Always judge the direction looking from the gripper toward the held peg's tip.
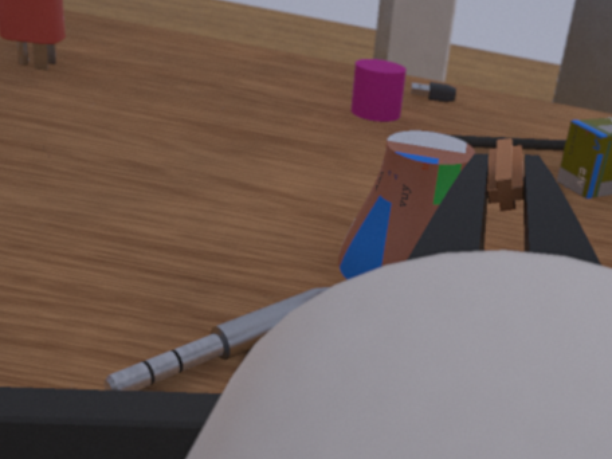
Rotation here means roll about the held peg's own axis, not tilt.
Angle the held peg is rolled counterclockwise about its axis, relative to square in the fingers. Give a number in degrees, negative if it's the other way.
9

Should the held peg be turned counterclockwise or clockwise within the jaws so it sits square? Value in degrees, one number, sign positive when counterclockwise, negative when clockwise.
-9
